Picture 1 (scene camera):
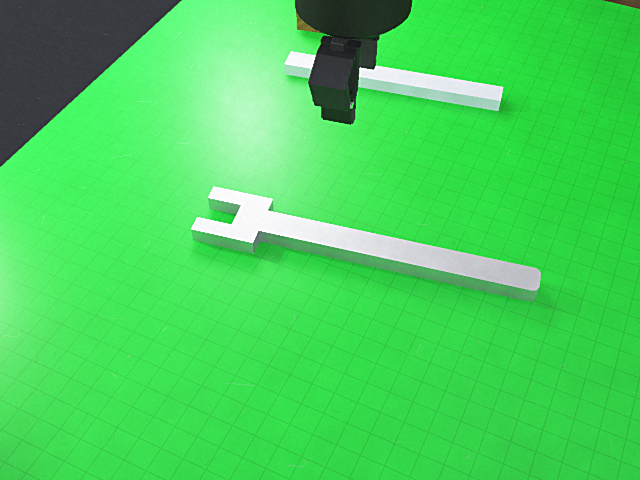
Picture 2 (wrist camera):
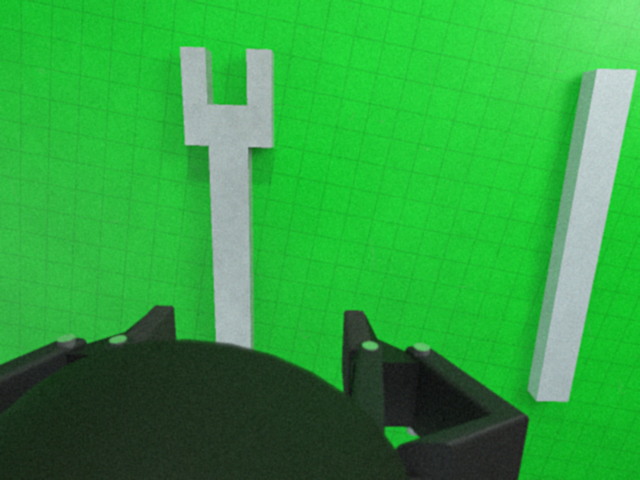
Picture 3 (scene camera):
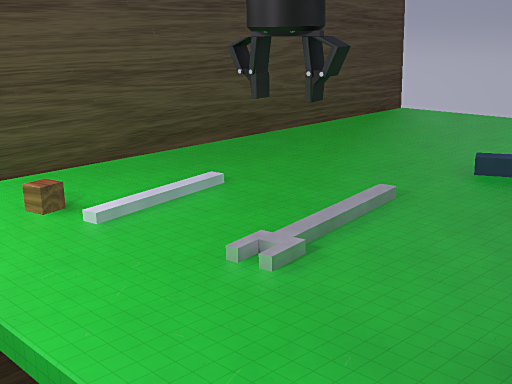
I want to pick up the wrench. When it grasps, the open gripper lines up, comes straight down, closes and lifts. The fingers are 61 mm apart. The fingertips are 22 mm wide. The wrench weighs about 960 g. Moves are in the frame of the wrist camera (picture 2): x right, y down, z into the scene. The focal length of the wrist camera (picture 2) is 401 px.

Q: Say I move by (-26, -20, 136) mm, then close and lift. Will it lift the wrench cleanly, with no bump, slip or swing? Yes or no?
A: Yes
